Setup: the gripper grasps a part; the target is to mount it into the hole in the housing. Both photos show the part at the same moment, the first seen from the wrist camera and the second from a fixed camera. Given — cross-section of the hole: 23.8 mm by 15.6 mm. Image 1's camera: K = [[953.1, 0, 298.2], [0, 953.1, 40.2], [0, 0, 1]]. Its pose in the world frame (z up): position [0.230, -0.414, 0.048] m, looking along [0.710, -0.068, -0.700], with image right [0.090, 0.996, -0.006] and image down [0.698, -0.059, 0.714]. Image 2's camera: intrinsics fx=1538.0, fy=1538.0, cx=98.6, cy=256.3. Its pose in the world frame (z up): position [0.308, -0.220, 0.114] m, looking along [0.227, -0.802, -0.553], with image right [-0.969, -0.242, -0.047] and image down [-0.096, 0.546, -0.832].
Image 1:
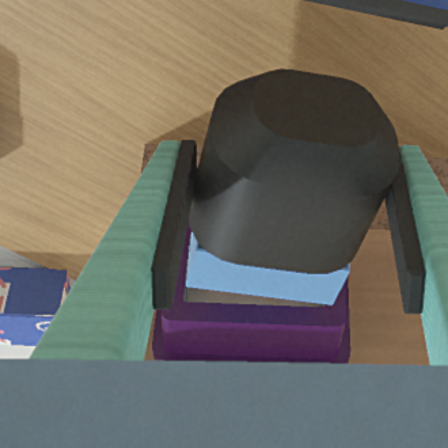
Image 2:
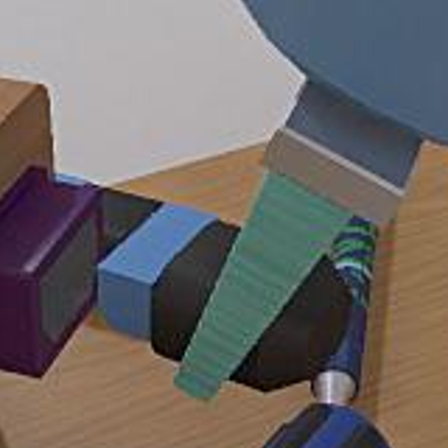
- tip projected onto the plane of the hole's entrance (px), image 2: [67, 255]
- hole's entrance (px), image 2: [70, 282]
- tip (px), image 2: [133, 268]
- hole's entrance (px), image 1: [256, 263]
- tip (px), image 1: [261, 255]
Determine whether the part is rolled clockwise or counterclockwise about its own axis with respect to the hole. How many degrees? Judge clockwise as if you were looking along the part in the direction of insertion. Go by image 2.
0.0°
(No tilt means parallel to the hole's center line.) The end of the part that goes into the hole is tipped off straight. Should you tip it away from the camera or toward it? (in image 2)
toward
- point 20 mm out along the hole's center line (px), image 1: [260, 196]
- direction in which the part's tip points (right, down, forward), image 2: [-0.84, -0.28, 0.46]
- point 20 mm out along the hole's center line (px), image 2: [176, 303]
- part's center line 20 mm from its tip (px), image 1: [289, 181]
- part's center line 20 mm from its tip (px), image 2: [236, 302]
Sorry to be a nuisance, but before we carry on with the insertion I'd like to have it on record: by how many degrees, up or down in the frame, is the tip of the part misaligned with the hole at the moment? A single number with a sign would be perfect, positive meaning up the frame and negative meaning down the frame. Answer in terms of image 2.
+6.2°
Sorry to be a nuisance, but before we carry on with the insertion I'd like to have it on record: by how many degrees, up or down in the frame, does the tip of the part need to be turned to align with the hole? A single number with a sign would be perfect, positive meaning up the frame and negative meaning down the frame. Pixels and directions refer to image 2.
-6.2°
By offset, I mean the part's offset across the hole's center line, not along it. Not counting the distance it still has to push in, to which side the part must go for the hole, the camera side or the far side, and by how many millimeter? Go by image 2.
To the far side, 4.0 mm.
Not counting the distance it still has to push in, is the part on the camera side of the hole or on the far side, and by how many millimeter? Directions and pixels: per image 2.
On the camera side, 4.0 mm.
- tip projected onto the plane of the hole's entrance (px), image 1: [258, 294]
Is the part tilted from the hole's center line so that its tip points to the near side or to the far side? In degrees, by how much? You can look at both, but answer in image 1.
1.1° to the near side
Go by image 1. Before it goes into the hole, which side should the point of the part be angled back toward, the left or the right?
It should be angled back toward the right.
